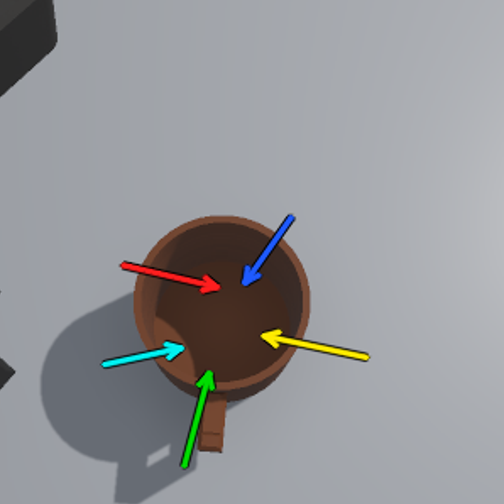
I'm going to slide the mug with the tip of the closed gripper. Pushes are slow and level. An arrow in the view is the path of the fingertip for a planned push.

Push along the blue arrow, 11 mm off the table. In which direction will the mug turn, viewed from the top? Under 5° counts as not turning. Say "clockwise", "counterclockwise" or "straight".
straight
